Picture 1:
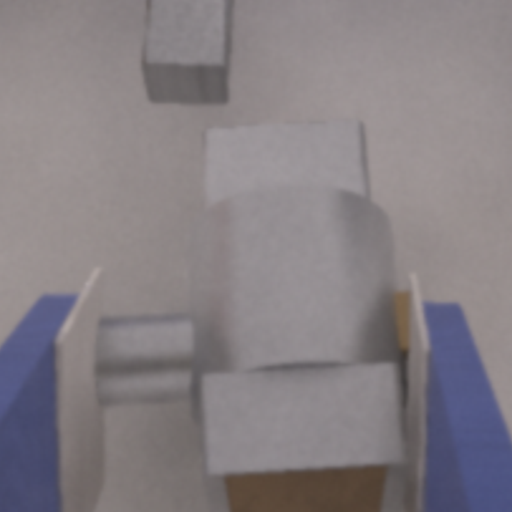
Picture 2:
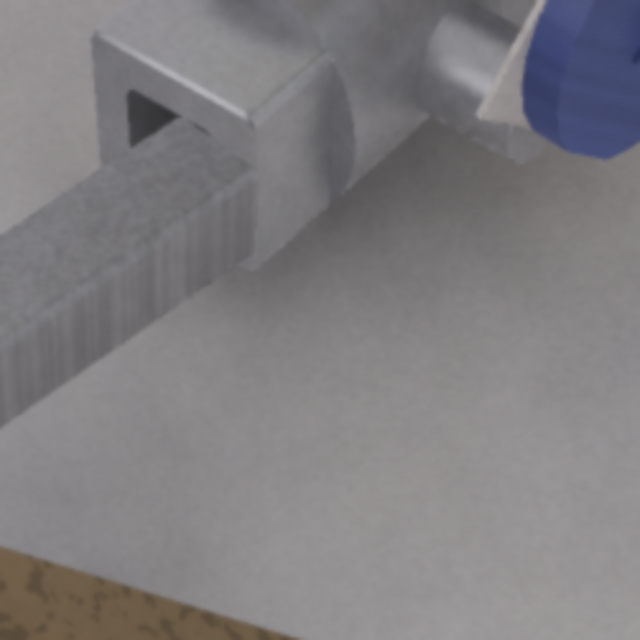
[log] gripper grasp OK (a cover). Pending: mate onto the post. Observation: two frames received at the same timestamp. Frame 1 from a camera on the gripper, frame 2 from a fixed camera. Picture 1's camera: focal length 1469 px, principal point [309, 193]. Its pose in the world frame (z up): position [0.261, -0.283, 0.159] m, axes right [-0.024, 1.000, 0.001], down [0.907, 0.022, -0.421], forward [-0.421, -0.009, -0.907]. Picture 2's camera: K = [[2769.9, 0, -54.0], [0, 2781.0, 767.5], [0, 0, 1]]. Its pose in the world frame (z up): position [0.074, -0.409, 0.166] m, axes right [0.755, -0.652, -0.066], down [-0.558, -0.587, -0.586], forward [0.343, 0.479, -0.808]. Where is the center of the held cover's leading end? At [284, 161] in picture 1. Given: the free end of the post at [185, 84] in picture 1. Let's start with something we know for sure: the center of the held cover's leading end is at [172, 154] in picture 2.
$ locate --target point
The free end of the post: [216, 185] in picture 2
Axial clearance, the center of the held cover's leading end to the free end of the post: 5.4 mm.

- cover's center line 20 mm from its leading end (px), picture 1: [295, 332]
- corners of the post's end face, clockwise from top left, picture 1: [140, 62], [225, 64], [229, 105], [148, 103]
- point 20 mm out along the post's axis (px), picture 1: [174, 259]
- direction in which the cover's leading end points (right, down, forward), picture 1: [-0.06, -0.88, 0.47]
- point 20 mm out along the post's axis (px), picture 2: [402, 59]
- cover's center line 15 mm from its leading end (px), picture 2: [294, 50]
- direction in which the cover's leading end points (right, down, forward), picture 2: [-0.69, 0.64, -0.34]
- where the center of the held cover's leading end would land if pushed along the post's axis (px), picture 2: [122, 187]
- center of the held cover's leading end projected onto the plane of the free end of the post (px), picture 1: [285, 117]
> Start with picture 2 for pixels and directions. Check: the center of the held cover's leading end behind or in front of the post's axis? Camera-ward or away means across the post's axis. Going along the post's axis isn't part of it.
behind
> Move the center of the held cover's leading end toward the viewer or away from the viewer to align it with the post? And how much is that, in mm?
12.0 mm toward
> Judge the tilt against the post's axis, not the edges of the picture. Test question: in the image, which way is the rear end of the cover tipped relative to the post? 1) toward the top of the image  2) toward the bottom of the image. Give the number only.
1
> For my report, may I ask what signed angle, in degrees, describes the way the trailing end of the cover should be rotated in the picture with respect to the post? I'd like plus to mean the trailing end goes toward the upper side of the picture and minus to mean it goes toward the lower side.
-6°
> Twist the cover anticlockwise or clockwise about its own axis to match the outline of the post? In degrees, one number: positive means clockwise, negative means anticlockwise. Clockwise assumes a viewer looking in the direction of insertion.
0
